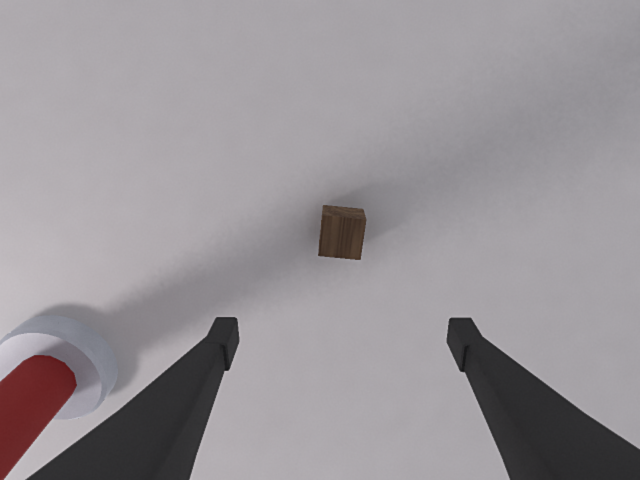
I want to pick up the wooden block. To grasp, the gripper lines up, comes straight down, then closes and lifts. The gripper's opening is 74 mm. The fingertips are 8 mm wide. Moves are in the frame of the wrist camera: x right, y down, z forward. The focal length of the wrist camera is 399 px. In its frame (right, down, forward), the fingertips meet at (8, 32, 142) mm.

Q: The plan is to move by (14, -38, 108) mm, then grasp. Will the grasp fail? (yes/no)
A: yes

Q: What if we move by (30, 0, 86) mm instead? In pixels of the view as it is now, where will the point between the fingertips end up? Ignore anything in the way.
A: (386, 295)

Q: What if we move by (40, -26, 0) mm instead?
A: (453, 256)

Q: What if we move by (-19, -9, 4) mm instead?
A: (290, 303)

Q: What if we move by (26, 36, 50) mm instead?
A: (390, 382)
